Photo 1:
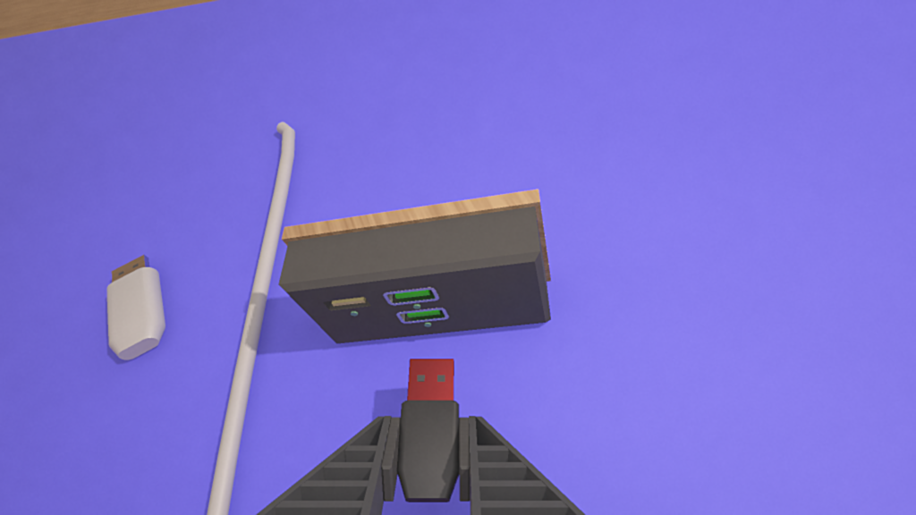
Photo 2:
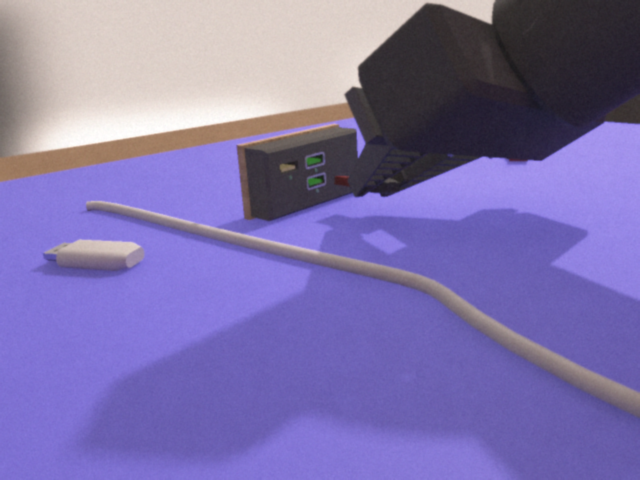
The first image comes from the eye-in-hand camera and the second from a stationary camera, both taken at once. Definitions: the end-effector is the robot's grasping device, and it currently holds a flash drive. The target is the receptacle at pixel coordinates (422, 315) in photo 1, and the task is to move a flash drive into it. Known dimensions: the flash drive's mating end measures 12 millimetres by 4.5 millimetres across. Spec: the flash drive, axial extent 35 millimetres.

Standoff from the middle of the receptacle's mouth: 15.3 mm
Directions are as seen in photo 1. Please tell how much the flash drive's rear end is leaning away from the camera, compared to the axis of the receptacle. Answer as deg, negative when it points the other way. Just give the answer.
-1
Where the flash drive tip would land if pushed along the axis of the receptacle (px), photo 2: (321, 177)
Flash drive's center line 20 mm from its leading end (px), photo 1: (429, 436)
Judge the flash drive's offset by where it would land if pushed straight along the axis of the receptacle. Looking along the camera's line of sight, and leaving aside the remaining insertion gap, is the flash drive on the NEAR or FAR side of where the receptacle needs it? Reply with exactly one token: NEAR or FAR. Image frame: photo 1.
NEAR
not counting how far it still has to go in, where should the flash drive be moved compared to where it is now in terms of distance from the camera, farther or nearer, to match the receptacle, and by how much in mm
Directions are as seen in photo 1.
farther, 2.5 mm
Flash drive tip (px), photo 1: (432, 361)
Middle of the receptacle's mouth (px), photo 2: (316, 181)
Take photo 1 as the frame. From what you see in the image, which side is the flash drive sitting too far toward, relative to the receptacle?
The right
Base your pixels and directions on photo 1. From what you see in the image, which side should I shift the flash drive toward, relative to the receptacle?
The left
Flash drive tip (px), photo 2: (341, 180)
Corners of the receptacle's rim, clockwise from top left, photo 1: (399, 313), (441, 309), (446, 317), (404, 322)
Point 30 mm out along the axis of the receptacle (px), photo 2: (358, 188)
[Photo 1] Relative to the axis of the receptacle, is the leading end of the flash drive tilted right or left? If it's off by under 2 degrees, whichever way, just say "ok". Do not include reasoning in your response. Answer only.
ok
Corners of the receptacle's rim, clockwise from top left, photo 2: (307, 178), (324, 174), (324, 183), (308, 188)
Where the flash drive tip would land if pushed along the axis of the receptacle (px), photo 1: (433, 312)
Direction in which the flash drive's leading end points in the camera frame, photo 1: [0.00, -0.81, 0.58]
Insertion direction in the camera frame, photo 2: [-0.72, -0.18, 0.67]
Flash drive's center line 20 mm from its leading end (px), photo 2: (371, 184)
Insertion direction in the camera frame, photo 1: [0.00, -0.82, 0.57]
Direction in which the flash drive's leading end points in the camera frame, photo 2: [-0.72, -0.16, 0.68]
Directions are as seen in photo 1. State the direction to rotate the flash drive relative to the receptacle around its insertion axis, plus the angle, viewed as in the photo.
counterclockwise, 13°
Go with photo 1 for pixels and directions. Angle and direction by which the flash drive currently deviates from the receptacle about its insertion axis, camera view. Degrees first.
13° clockwise
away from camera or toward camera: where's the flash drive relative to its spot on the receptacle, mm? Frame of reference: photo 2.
away from camera, 3.0 mm
